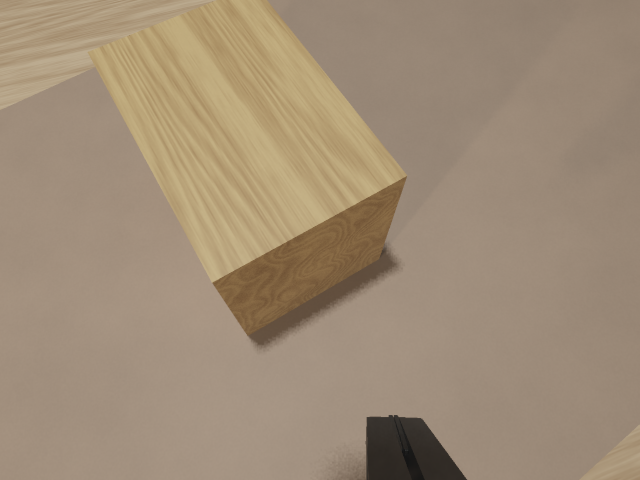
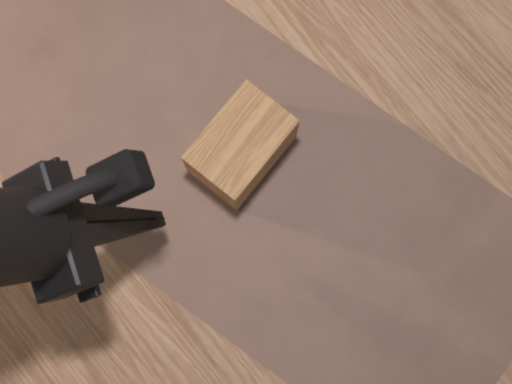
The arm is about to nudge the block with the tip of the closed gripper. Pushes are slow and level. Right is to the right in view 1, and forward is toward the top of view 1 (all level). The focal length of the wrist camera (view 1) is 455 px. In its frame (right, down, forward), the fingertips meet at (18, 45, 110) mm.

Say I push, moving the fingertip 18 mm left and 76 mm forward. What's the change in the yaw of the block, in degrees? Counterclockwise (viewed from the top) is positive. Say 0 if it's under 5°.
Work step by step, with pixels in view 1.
The push goes from (392, 426) to (317, 161).
In view 1, it goes mostly up.
The center of mass is at (251, 168). Projected to the push's height, it's at (240, 125).
The push's line passes right of the center of mass.
Pushing up, right of the center of mass, turns it counterclockwise.
Answer: 11
